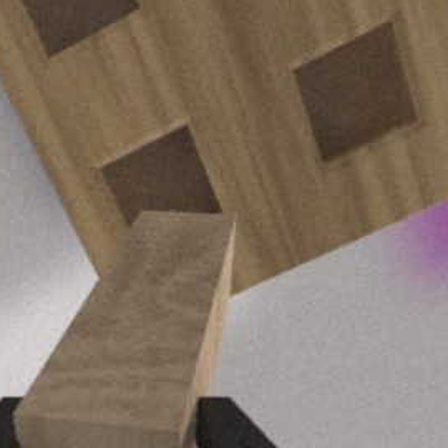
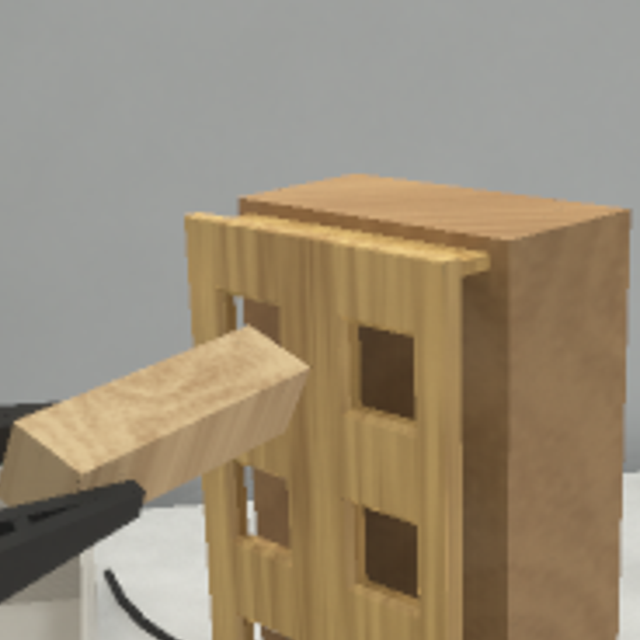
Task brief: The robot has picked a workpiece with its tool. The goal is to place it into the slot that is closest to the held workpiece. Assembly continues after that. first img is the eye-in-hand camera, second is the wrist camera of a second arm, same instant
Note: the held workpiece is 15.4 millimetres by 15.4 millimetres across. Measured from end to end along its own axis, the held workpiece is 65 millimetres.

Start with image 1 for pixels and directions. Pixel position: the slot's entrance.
(162, 192)

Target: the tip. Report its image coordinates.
(186, 258)

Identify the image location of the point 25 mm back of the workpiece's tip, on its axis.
(162, 319)

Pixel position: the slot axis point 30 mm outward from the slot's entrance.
(173, 225)

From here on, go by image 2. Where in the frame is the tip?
(267, 378)

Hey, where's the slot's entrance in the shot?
(375, 375)

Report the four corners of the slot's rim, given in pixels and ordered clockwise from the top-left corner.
(342, 323), (408, 338), (409, 429), (345, 410)

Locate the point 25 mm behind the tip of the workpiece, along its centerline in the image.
(187, 415)

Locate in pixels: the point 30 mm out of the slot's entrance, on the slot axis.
(265, 409)

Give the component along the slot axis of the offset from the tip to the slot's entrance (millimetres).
29

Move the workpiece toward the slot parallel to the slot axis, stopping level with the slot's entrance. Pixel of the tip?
(375, 346)

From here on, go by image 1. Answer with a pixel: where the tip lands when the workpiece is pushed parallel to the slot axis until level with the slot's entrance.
(174, 221)

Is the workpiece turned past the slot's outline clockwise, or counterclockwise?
clockwise

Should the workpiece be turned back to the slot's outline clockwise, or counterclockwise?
counterclockwise

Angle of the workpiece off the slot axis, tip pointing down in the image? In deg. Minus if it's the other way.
-5

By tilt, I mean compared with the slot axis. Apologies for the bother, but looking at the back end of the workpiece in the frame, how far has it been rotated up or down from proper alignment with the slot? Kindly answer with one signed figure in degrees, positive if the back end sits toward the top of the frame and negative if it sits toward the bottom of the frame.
-5°

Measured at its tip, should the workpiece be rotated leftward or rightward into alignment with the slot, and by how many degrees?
Leftward, 12°

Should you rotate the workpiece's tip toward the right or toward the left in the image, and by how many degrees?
Toward the left, 12°

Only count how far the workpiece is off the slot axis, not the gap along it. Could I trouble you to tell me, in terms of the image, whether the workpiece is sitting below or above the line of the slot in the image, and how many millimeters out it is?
Below, 6 mm

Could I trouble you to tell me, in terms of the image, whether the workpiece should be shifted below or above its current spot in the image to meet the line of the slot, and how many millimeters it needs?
Above, 6 mm

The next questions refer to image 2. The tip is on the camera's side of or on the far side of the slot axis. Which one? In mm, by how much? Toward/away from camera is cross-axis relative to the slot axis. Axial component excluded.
2 mm to the camera's side

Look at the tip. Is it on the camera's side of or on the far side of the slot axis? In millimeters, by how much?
2 mm to the camera's side
